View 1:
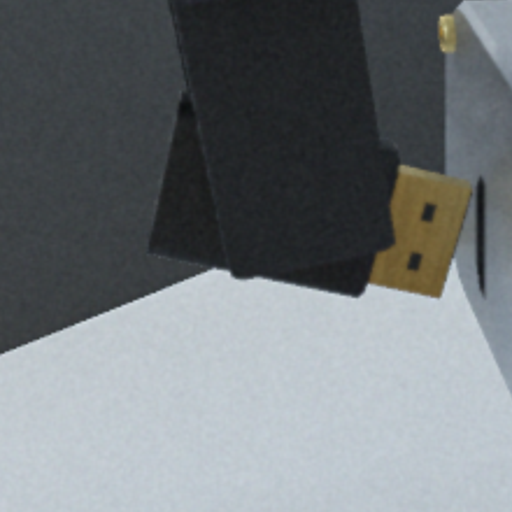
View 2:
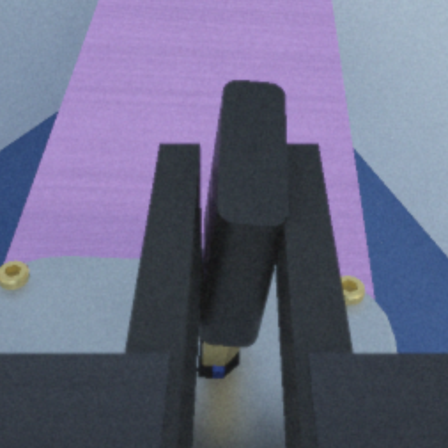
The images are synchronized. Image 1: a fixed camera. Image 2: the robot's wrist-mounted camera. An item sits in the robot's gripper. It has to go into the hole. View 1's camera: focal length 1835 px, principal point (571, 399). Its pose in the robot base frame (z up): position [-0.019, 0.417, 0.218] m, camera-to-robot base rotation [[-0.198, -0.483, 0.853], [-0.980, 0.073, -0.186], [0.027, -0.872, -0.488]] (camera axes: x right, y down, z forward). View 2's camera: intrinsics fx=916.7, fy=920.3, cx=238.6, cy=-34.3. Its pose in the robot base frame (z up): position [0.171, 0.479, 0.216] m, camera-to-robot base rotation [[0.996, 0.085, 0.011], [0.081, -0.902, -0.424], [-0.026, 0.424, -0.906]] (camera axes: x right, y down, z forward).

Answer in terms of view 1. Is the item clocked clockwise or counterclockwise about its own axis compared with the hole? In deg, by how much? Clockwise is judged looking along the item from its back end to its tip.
1° counterclockwise
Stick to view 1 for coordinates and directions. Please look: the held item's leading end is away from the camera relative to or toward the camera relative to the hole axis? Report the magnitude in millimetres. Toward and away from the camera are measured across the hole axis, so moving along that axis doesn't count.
0 mm
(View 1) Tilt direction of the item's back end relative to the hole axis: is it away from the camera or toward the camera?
Toward
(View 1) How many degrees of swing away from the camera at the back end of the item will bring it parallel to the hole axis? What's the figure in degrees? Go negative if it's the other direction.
2
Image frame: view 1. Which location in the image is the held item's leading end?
(455, 237)
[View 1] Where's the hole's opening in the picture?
(480, 234)
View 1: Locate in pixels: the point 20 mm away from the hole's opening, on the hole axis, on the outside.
(308, 247)
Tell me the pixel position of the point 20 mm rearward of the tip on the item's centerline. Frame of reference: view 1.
(285, 200)
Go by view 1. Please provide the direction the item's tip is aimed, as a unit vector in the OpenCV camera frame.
[0.94, 0.19, 0.28]
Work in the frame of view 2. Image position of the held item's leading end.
(222, 312)
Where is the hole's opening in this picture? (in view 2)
(220, 331)
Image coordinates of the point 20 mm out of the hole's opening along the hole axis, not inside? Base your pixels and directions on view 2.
(224, 206)
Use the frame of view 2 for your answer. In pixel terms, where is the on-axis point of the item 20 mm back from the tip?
(239, 223)
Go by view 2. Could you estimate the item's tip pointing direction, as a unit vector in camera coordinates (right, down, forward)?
[-0.11, 0.75, 0.66]
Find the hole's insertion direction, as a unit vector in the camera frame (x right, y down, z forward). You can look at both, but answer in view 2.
[-0.03, 0.90, 0.42]
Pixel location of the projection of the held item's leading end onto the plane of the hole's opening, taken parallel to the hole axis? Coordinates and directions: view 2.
(221, 329)
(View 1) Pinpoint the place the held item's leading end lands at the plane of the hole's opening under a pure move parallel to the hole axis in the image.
(480, 235)
